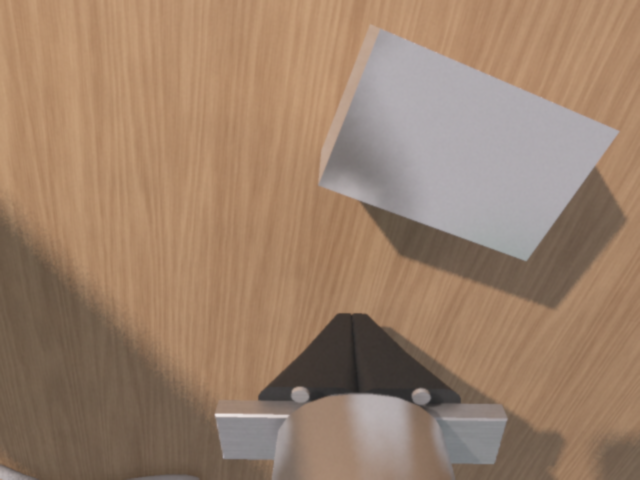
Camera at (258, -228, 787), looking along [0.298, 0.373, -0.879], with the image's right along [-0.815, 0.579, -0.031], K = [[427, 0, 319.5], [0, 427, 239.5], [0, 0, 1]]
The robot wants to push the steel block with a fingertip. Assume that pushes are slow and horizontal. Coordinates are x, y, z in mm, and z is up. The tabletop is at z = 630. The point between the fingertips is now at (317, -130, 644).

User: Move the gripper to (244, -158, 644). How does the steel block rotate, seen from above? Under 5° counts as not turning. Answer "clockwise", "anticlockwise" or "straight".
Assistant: anticlockwise

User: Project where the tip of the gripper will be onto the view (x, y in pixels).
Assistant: (484, 170)
